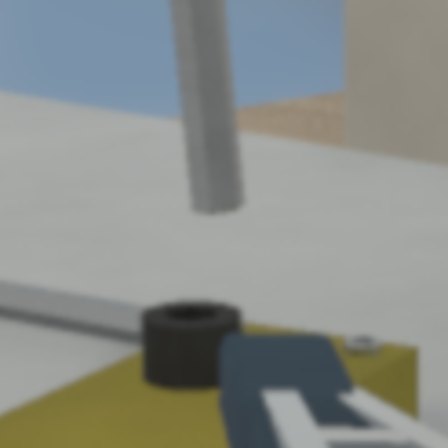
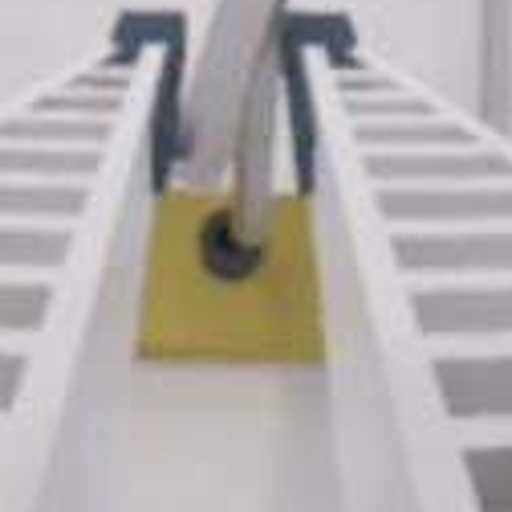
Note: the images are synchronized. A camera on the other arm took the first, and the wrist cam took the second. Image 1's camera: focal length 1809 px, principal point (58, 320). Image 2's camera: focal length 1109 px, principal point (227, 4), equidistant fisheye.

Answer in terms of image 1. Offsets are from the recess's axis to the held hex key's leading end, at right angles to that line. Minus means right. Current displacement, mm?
-3.8 mm
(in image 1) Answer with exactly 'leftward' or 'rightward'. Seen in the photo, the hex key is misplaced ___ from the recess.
rightward
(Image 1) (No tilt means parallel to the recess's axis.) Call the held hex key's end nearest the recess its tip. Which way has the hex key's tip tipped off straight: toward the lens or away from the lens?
Toward the lens, by 3°.
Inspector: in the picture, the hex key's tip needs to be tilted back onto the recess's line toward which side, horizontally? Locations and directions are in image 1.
Left
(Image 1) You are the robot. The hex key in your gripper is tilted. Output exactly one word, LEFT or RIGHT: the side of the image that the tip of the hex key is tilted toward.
RIGHT
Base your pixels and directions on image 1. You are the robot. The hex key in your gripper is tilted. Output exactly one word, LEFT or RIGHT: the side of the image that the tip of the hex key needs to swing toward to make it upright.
LEFT
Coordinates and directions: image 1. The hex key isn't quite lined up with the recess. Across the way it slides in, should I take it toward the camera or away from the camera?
toward
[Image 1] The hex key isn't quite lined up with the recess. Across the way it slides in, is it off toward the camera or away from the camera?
away
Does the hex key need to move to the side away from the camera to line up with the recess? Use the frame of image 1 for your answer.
No
